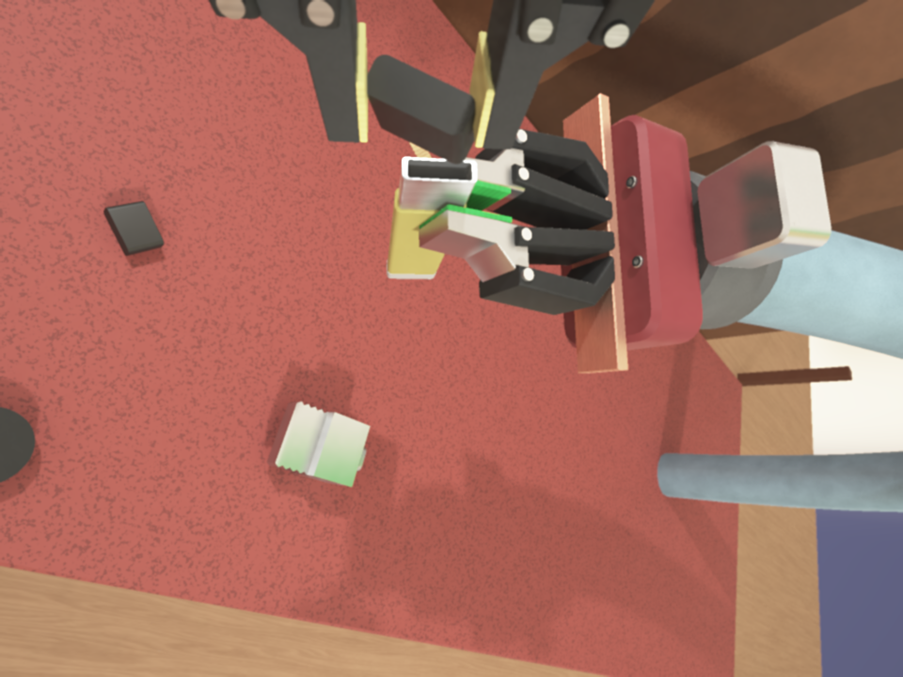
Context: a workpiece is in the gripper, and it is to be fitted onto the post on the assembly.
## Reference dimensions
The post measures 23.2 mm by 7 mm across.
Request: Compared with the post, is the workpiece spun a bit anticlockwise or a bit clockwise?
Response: clockwise
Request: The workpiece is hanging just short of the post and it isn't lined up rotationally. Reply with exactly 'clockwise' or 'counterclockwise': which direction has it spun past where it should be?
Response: clockwise
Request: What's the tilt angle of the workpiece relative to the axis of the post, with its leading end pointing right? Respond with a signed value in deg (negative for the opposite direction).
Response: 9
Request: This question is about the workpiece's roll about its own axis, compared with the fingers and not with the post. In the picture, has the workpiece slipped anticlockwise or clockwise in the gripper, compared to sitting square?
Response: clockwise
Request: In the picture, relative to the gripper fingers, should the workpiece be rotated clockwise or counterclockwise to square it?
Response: It should be rotated counterclockwise.
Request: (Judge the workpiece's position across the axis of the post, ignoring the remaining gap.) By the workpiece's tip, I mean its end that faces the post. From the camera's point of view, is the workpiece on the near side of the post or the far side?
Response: The far side.
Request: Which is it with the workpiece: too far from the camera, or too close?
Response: Too far from the camera, 2 mm.
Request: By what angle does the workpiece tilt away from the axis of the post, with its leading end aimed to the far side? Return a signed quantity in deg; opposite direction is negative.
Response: 10
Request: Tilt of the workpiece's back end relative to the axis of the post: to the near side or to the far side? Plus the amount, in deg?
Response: 10° to the near side
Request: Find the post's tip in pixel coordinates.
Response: [440, 169]
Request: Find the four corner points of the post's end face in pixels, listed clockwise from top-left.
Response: [402, 157], [476, 161], [477, 182], [402, 178]
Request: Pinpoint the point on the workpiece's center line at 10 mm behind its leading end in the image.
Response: [423, 113]
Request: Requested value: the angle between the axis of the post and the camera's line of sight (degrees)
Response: 28
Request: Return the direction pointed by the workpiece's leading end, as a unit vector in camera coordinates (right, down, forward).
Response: [0.04, 0.00, 1.00]
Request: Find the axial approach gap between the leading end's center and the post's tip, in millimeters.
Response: 16
